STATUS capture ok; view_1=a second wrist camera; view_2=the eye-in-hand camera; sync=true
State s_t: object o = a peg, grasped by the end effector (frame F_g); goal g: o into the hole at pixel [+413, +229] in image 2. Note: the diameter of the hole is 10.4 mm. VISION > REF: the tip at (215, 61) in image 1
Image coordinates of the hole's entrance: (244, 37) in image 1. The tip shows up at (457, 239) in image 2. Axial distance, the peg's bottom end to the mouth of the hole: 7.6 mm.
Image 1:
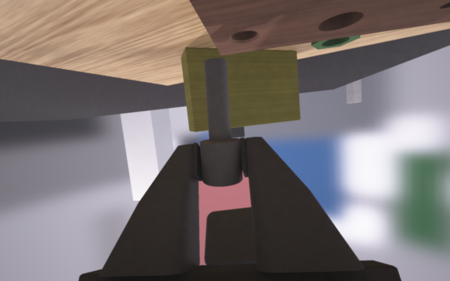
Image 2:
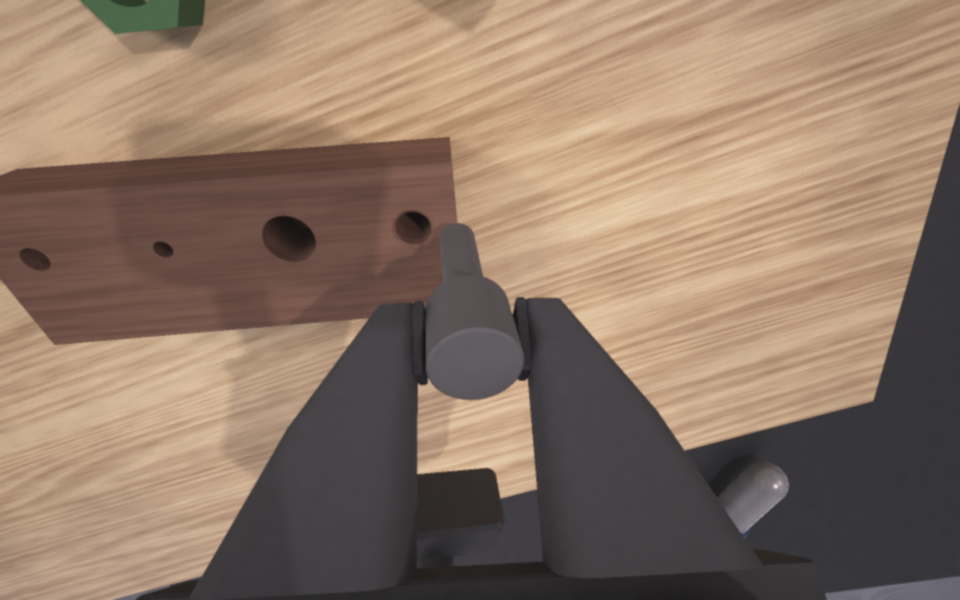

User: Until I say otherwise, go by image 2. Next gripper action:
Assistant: Tilt the peg's back end 2° to the left, pivoting on its tip. Move the peg 12.4 mm to the left and 1.5 mm further from the camera. Then slide it straight in.
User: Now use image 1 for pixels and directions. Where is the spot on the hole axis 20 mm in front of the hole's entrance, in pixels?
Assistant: (248, 88)
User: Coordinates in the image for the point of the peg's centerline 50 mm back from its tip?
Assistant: (222, 179)
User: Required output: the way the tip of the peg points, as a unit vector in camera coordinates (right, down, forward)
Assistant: [-0.06, -0.99, -0.11]
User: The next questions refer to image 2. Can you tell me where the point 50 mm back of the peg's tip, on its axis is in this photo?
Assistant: (475, 366)
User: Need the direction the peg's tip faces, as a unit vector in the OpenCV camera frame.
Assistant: [-0.11, -0.57, 0.81]
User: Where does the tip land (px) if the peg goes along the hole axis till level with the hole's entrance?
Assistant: (456, 227)
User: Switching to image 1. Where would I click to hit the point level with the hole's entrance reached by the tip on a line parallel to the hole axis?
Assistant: (213, 42)
